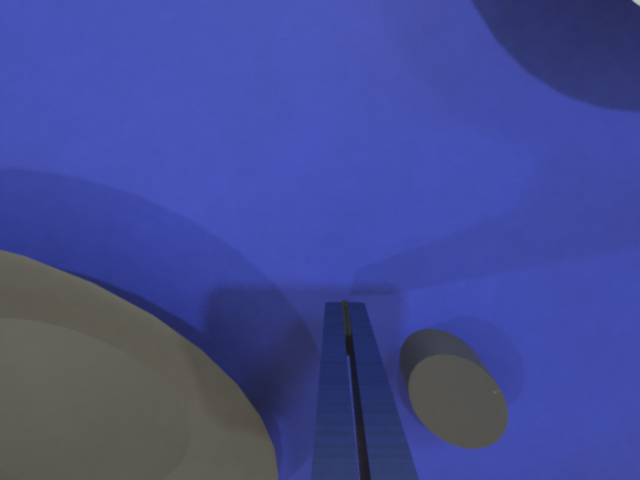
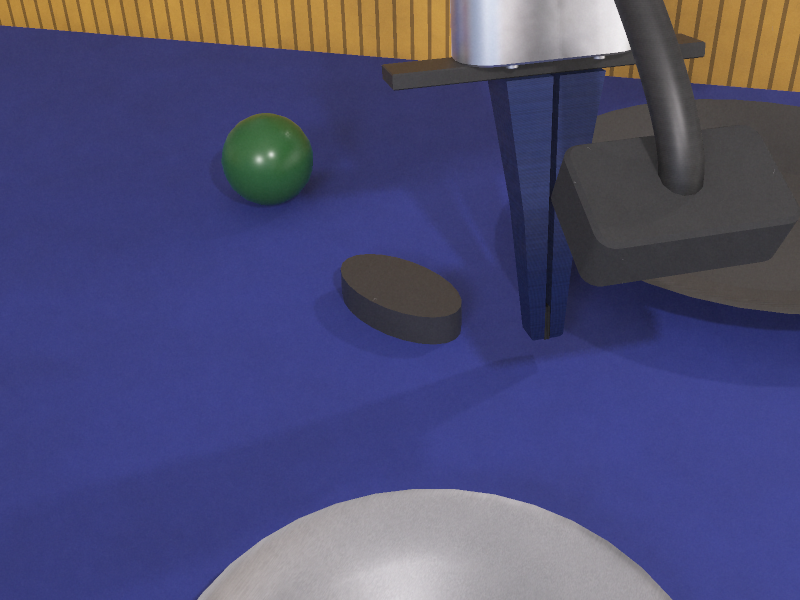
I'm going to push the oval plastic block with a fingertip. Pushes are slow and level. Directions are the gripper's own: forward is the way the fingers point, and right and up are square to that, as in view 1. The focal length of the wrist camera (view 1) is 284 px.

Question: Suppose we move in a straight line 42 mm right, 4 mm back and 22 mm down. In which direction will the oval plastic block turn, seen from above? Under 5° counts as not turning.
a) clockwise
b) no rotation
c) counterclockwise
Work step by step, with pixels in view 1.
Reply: The push goes from [343, 310] to [441, 355].
In view 1, it goes mostly right.
The center of mass is at [452, 391]. Projected to the push's height, it's at [455, 397].
The push's line passes above the center of mass.
Pushing right, above the center of mass, turns it clockwise.
Answer: a

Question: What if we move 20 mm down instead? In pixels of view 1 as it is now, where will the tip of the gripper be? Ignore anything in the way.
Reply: [341, 343]

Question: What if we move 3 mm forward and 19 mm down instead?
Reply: [340, 336]

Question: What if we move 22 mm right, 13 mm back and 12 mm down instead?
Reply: [403, 361]
